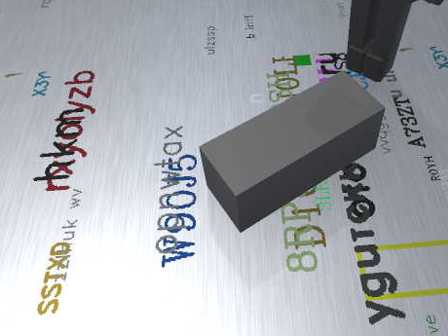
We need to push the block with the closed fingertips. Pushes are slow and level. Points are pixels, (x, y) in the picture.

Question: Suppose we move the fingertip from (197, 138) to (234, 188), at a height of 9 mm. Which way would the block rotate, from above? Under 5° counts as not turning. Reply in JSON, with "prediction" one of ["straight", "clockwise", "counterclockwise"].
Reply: {"prediction": "counterclockwise"}

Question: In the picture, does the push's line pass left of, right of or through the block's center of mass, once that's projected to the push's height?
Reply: Left of it

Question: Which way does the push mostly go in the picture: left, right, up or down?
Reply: down
